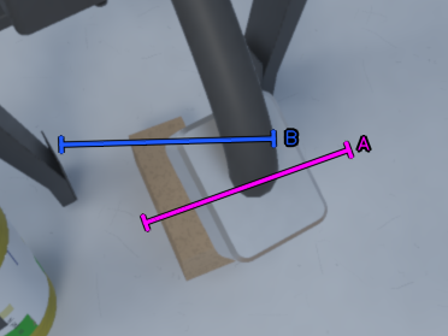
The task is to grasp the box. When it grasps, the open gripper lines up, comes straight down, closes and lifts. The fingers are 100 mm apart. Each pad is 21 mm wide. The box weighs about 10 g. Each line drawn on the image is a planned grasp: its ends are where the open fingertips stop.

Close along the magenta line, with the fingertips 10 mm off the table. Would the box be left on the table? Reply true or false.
false
